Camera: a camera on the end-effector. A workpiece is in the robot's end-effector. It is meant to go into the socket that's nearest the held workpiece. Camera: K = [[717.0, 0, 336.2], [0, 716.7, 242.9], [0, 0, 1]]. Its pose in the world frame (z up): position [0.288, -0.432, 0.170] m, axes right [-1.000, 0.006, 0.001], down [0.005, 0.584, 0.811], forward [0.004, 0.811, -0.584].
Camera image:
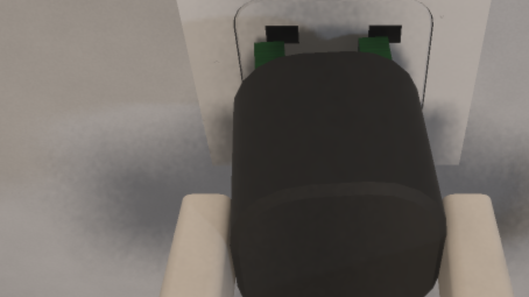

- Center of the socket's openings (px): [333, 69]
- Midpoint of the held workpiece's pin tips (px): [322, 81]
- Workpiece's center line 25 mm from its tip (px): [329, 159]
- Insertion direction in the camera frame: [0.00, -0.81, 0.58]
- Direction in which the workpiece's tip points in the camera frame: [-0.07, -0.78, 0.62]
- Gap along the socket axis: 2.7 mm
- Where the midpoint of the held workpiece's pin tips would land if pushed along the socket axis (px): [322, 73]
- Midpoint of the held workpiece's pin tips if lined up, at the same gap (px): [333, 77]
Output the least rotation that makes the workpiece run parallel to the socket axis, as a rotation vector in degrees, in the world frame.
[-3, 4, 0]
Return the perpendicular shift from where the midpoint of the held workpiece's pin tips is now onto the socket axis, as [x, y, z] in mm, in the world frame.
[-2.7, -1.2, 0.0]
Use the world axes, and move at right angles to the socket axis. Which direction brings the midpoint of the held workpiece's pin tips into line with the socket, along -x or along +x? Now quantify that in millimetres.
2.7 mm -x
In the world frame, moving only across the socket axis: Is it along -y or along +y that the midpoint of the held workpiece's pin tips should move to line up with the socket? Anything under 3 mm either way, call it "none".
none
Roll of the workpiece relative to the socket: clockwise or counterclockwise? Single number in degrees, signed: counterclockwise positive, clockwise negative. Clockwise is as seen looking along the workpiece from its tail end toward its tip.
-0.3
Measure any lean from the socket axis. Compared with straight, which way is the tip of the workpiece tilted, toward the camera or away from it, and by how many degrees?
Away from the camera, 3.0°
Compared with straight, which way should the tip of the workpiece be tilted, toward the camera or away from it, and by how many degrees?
Toward the camera, 3.0°
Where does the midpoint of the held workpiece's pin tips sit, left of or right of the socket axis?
Left
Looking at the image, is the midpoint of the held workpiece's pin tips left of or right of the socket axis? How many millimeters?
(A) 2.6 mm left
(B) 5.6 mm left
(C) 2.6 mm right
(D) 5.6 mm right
A
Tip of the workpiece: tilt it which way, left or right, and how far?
4.1° to the right
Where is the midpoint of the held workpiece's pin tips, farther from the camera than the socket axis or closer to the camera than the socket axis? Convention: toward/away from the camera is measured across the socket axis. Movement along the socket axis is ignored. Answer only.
Farther
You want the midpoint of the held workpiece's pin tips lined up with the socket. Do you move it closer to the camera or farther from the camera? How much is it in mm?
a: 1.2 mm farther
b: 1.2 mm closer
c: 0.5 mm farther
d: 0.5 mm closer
b
